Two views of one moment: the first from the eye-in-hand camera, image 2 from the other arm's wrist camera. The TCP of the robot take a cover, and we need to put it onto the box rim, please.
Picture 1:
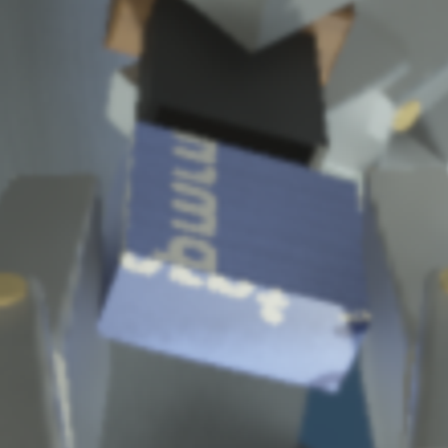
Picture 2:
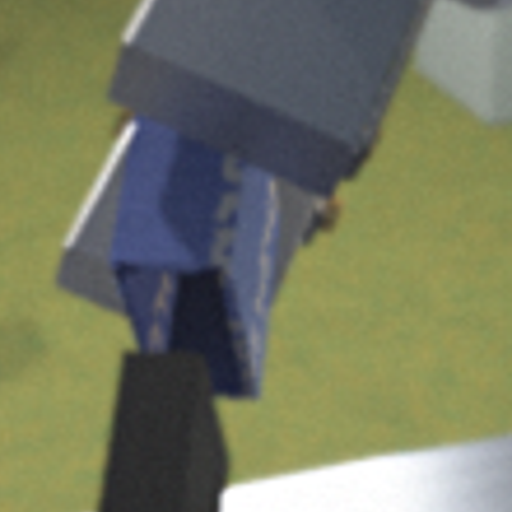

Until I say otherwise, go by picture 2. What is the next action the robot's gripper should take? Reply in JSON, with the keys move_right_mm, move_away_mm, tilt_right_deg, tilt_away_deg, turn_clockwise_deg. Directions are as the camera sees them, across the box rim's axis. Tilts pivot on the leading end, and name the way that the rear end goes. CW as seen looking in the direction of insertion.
{"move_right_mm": 0.1, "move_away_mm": 0.0, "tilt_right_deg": 0, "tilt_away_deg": 0, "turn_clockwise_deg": 0}
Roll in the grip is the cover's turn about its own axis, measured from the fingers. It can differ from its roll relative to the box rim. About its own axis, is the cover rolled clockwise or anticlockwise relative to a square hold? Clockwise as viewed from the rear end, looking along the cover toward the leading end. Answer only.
Clockwise
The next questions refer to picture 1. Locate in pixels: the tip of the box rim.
x=231, y=148
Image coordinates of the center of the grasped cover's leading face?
x=231, y=189
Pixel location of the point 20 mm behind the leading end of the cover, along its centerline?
x=234, y=324
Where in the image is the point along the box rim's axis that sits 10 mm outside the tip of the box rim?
x=232, y=207
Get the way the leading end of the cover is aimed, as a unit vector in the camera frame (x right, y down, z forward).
[-0.04, -0.50, 0.87]
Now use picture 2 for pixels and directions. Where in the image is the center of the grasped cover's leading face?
x=188, y=337
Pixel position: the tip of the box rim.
x=179, y=408
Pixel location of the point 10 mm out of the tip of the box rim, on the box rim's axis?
x=194, y=306
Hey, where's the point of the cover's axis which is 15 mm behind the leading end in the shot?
x=208, y=194
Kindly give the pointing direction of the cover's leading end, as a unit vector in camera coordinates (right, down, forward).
[-0.12, 0.86, -0.49]
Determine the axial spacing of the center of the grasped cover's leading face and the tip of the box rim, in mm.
6.9 mm
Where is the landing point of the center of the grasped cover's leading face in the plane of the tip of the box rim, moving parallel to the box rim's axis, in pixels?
x=178, y=408
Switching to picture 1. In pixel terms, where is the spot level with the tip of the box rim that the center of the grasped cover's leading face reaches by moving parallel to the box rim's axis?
x=230, y=149
